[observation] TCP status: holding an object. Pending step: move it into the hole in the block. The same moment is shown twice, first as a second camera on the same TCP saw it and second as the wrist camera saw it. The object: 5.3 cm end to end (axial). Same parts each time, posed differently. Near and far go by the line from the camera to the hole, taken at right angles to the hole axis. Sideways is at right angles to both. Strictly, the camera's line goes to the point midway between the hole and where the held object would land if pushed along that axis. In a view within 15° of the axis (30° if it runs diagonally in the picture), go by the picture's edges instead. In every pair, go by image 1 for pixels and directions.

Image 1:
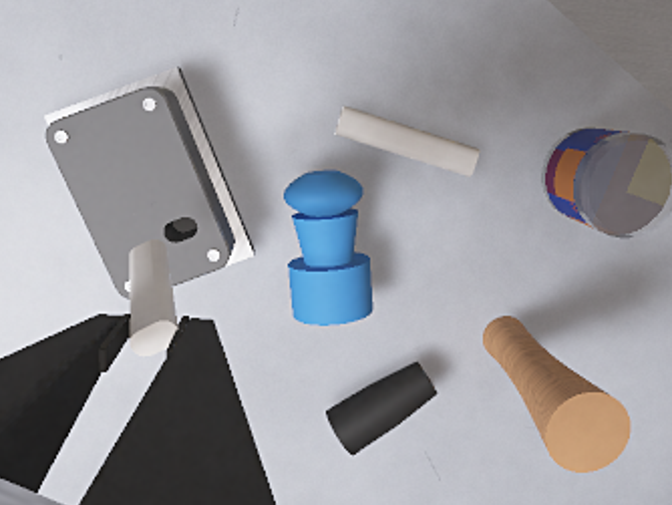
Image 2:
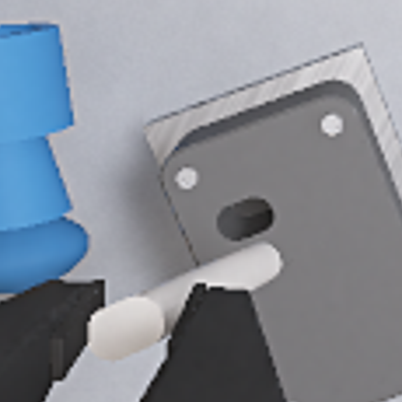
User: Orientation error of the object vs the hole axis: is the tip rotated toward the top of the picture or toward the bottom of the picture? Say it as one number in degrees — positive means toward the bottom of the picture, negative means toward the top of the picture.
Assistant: -8
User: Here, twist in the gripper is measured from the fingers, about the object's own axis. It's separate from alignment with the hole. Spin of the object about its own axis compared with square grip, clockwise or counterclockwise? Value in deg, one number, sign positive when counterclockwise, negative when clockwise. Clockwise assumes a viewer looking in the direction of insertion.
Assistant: +28
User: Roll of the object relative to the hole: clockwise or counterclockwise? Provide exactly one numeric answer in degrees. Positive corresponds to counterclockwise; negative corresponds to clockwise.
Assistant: +4
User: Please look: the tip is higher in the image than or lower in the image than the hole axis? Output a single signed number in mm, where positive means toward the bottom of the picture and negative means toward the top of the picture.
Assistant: +0.3
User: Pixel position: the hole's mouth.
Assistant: (180, 229)
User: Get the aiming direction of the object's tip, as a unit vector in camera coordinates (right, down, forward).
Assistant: [-0.29, -0.38, 0.88]

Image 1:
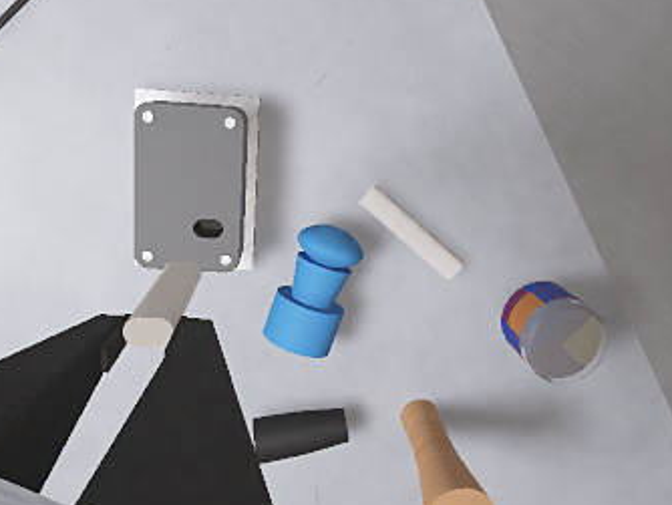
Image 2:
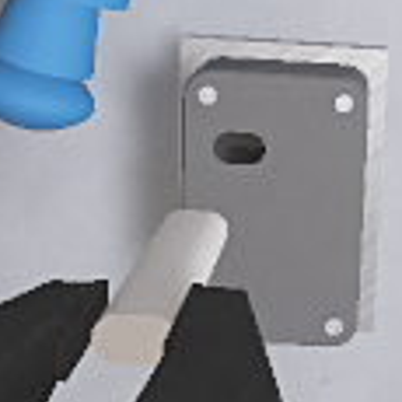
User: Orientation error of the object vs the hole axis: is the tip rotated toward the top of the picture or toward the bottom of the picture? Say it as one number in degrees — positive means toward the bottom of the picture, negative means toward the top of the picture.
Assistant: 0
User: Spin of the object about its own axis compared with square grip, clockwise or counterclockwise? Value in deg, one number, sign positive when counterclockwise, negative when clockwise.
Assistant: 0
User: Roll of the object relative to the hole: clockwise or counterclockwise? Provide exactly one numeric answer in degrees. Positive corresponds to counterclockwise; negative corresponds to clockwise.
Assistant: 0
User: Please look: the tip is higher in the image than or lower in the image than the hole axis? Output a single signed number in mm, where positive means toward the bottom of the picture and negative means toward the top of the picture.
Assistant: 0.0
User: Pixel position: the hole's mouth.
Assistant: (208, 228)
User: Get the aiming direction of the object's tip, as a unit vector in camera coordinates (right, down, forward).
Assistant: [-0.09, -0.25, 0.96]

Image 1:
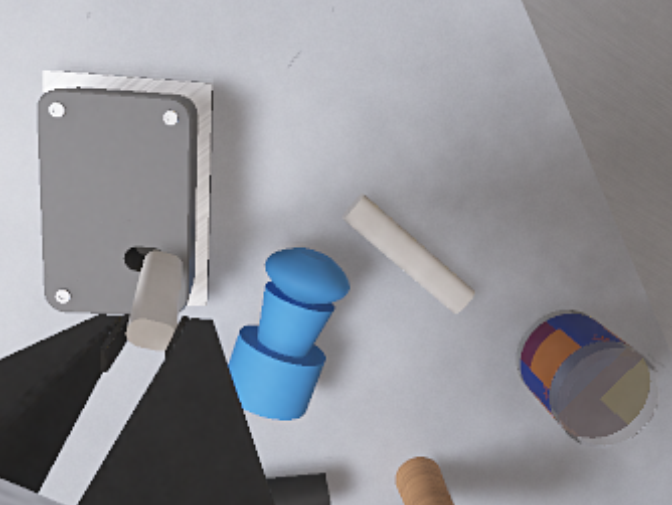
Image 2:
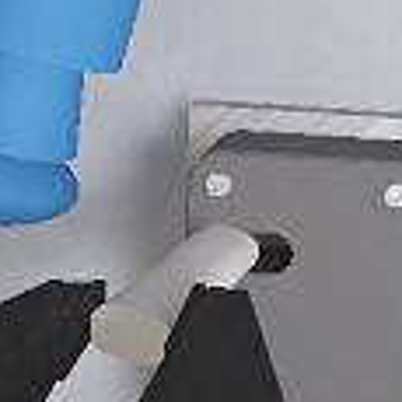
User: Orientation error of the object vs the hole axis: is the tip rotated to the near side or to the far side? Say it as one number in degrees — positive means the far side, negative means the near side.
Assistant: 0
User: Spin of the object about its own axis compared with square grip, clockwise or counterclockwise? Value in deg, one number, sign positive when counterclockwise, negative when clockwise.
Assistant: -15
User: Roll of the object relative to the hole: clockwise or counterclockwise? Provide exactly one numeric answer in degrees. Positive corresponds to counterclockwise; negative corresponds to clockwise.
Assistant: -14
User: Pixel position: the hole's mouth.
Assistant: (144, 259)
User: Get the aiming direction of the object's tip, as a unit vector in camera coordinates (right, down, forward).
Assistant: [-0.20, -0.31, 0.93]

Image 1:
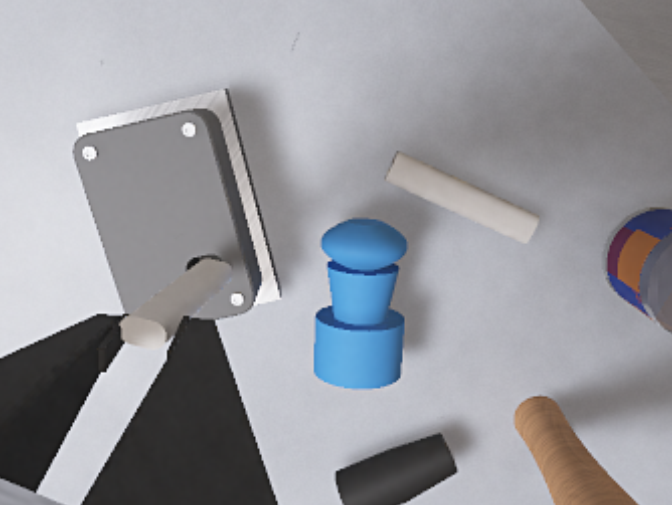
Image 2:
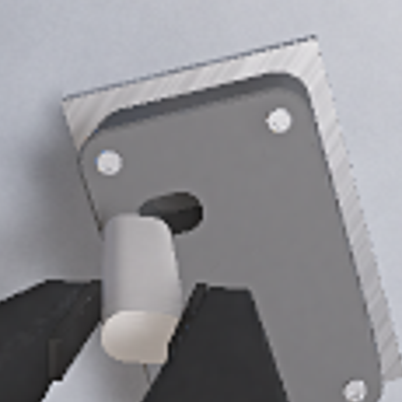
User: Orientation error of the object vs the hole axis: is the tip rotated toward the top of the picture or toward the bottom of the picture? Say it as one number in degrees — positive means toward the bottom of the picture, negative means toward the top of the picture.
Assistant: 0
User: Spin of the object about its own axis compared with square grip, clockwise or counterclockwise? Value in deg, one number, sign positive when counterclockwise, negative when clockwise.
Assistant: -7
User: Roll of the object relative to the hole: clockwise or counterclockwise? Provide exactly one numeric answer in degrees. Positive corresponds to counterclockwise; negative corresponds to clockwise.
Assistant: -24
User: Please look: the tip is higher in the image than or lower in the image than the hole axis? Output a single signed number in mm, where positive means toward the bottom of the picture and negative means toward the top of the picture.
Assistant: -1.0
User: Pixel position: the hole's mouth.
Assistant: (204, 267)
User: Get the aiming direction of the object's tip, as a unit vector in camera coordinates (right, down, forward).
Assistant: [0.11, -0.26, 0.96]

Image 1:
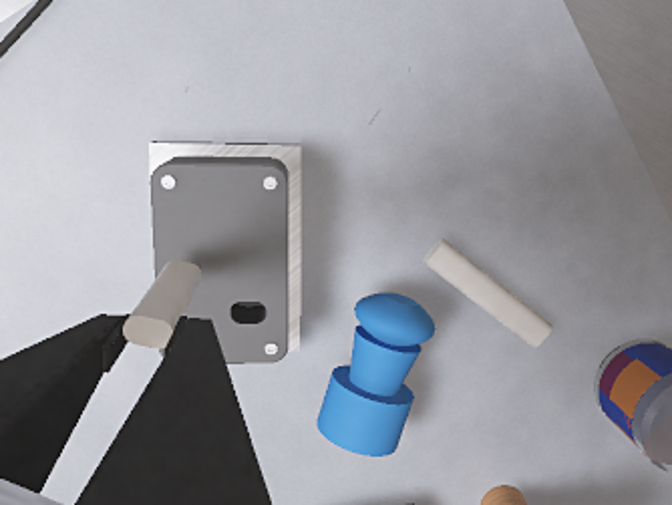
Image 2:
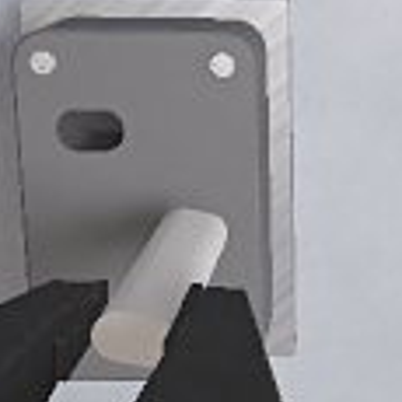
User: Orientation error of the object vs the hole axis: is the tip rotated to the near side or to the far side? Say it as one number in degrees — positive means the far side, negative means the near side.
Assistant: 0
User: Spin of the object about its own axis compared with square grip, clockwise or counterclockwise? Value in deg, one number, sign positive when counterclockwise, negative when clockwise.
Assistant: -10
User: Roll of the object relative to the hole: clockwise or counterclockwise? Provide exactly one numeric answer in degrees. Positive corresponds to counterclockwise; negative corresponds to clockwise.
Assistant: -13
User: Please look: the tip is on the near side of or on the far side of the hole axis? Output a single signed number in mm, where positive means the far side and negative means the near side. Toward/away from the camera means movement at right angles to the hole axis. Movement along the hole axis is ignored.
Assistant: -8.0
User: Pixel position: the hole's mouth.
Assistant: (248, 312)
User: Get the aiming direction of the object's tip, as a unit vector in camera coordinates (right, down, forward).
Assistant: [-0.09, -0.25, 0.96]

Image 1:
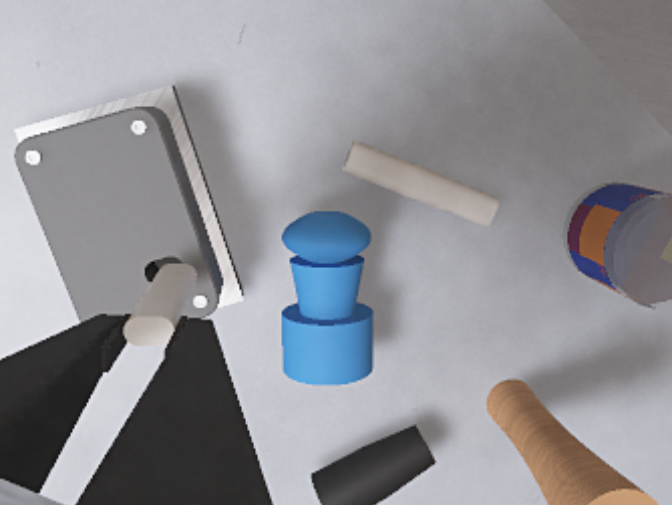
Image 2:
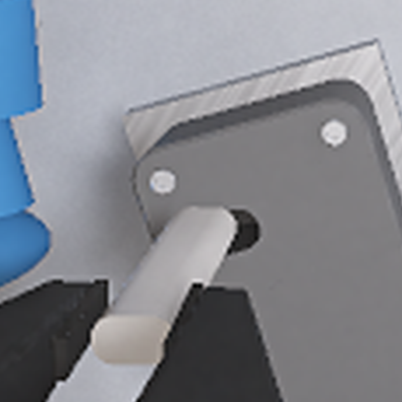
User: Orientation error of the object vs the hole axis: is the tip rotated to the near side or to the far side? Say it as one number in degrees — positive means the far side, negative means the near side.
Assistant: 0
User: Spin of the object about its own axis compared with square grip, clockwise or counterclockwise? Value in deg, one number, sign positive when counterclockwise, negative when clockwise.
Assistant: +3
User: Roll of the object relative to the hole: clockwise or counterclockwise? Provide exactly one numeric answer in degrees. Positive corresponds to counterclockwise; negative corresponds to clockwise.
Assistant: -17
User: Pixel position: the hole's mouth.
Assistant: (164, 270)
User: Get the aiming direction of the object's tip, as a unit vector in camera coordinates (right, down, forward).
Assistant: [-0.13, -0.24, 0.96]
